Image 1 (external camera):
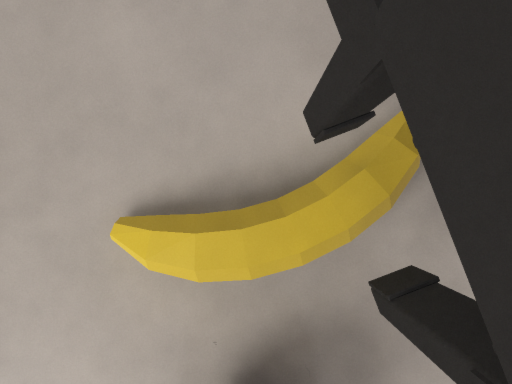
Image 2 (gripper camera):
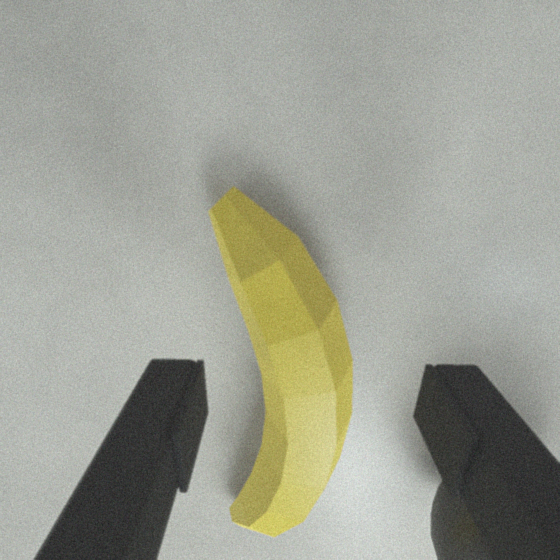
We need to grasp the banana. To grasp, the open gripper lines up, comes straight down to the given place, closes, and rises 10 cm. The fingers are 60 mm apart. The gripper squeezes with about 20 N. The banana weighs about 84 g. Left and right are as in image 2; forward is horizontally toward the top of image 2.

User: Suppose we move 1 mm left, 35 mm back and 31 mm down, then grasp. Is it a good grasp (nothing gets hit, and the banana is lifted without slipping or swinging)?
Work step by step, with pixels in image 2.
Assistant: Open fingertips: [228, 399] and [373, 402]
Their height above the table: 5 mm
Way in: clear.
The fingers overlap it by 24 mm from their tips.
Width at the pads: 33 mm
Once gripped, the pads press on it head-on.
Weight: about 84 g
Center of mass: [290, 409], 7 mm horizontally from the middle of where it's gripped
The pads can hold that.
Answer: Yes
